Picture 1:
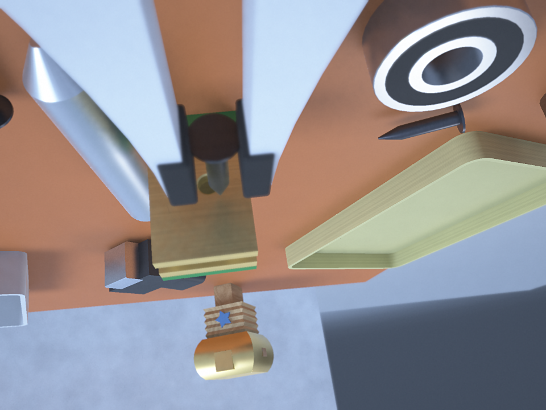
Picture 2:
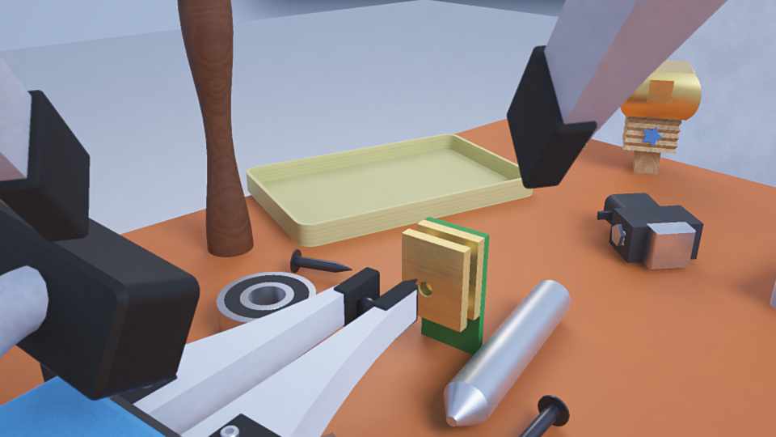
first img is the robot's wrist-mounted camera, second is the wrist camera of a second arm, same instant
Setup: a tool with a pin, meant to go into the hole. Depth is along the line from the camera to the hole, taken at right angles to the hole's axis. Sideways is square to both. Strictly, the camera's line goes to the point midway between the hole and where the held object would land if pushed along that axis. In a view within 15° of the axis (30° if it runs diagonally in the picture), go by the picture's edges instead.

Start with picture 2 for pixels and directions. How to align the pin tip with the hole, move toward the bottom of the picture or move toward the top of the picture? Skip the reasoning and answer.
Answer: down
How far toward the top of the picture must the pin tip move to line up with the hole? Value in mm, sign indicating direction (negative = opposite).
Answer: -5
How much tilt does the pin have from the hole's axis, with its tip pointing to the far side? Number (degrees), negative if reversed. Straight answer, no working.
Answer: 0
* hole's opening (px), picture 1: x=208, y=184
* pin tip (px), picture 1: x=220, y=193
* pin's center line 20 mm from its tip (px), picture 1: x=216, y=162
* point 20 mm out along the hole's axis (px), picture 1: x=202, y=152
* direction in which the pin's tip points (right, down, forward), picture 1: [-0.06, 0.38, 0.92]
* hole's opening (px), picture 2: x=425, y=289
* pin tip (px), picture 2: x=416, y=279
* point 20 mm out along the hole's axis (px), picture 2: x=397, y=309
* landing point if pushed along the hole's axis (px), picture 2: x=419, y=277
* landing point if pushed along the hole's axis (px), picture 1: x=220, y=196
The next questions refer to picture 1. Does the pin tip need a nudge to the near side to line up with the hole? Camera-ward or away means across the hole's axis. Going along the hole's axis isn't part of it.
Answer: no
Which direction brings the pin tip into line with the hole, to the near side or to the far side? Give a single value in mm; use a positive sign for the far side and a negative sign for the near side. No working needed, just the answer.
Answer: 5
